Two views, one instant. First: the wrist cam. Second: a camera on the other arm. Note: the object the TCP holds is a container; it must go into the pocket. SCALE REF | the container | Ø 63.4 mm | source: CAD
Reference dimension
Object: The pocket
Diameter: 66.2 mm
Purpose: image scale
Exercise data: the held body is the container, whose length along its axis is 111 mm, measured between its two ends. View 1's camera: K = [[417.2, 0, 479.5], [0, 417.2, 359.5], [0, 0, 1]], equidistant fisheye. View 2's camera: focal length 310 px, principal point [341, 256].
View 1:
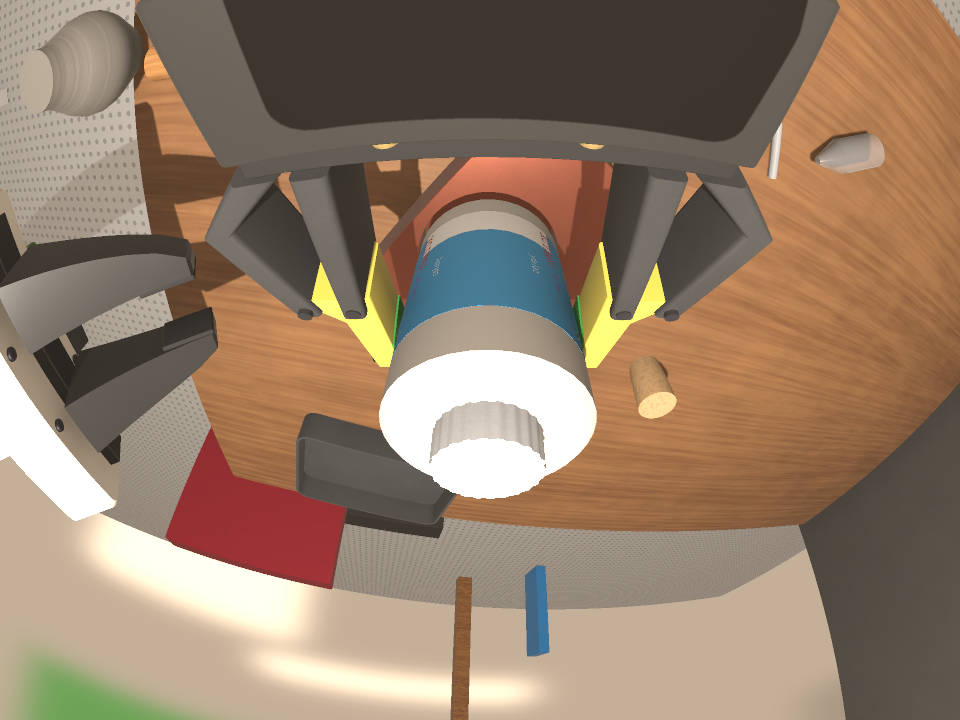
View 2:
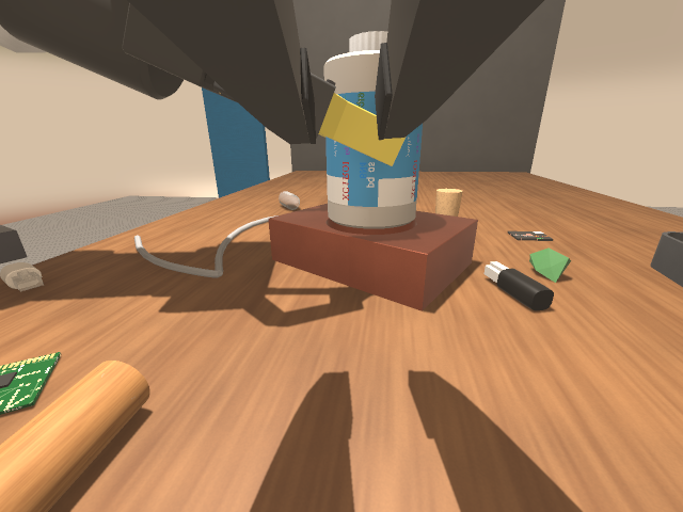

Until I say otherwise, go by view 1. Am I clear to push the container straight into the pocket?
Yes. It's lined up and straight, so guide it straight in.

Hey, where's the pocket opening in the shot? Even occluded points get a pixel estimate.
[488, 257]

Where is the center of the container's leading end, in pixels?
[488, 260]

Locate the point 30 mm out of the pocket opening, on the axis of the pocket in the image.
[488, 293]

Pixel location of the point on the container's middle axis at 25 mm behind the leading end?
[488, 290]

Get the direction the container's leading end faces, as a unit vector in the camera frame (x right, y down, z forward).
[0.02, -0.69, 0.72]

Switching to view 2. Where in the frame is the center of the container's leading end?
[371, 217]

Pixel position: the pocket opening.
[370, 221]

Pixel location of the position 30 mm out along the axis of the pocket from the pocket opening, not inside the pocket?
[371, 179]

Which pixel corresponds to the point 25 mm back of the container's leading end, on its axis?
[372, 182]

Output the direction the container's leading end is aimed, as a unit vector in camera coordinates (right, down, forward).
[0.01, 0.93, 0.36]

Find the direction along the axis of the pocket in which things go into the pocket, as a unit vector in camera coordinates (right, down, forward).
[0.01, 0.93, 0.36]

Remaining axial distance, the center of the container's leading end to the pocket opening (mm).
3.0 mm

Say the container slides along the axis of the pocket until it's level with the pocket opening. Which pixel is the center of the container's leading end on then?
[371, 221]

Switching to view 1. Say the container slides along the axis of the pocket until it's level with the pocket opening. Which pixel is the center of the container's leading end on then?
[488, 257]

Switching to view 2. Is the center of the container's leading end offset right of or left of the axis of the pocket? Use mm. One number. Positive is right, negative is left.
+0.2
